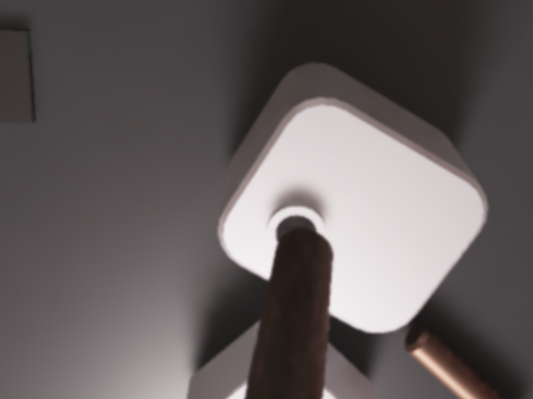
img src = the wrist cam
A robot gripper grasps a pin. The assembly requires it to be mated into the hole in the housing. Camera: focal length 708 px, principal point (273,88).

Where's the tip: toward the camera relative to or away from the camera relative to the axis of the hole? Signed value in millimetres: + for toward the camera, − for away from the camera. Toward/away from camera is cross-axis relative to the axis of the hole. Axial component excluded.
20
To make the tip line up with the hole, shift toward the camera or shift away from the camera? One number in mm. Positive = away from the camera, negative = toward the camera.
20
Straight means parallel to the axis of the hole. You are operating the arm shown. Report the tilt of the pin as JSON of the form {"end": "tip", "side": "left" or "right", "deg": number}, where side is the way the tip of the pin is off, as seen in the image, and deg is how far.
{"end": "tip", "side": "right", "deg": 7}
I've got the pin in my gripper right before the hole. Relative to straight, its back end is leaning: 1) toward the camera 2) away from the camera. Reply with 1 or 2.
2
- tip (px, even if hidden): (304,248)
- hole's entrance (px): (296,233)
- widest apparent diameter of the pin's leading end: 42 px
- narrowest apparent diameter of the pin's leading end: 35 px
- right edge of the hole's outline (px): (317,232)
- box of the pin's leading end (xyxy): [284, 231, 325, 266]
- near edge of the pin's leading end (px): (303,231)
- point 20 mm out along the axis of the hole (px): (299,284)
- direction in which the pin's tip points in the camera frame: [0.12, -0.37, 0.92]
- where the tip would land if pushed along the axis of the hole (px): (296,145)
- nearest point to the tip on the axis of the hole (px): (304,364)
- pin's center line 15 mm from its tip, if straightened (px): (309,306)
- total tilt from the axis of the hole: 9°
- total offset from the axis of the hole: 20 mm
